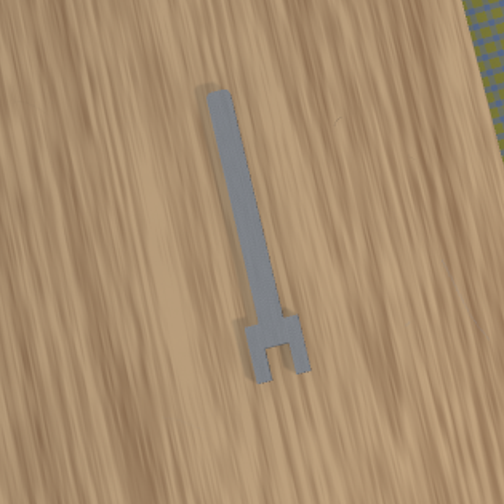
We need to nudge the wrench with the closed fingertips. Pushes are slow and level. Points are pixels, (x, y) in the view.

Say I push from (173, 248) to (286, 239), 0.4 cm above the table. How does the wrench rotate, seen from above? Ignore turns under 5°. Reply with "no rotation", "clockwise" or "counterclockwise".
clockwise
